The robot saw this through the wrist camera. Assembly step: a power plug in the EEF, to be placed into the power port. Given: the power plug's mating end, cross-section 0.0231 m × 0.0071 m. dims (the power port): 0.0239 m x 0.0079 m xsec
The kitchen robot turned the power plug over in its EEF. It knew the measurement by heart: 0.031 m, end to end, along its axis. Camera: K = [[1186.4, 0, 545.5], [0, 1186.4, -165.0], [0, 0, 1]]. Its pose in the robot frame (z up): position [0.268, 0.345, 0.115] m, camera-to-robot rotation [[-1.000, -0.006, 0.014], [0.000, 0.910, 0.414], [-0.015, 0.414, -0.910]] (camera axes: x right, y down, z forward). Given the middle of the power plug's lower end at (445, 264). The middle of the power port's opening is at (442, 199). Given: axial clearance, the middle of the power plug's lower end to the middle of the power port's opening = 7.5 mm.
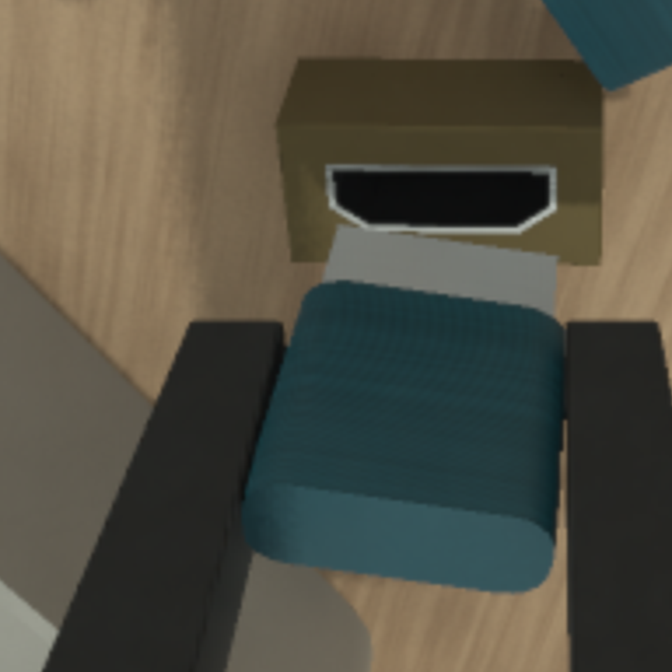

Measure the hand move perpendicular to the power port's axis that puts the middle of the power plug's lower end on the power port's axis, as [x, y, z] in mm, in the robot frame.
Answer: [0.9, -2.1, 0.0]
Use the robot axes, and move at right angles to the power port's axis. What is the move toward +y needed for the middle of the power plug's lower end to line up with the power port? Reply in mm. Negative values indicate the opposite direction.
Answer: -2.1
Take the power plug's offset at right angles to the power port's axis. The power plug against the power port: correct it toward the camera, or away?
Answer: toward the camera
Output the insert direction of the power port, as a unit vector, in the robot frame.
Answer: [0.00, 0.00, -1.00]
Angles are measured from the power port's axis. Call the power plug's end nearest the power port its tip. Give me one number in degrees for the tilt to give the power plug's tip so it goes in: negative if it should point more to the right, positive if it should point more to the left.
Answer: +2°
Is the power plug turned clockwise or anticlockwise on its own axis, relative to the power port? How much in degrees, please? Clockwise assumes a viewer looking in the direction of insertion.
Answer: 8° clockwise
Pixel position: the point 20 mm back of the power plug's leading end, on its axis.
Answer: (416, 428)
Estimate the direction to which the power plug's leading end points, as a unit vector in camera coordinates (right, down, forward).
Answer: [0.05, -0.42, 0.91]
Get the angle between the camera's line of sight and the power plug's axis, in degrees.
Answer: 45
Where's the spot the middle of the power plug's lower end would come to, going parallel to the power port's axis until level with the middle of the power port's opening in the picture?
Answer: (451, 214)
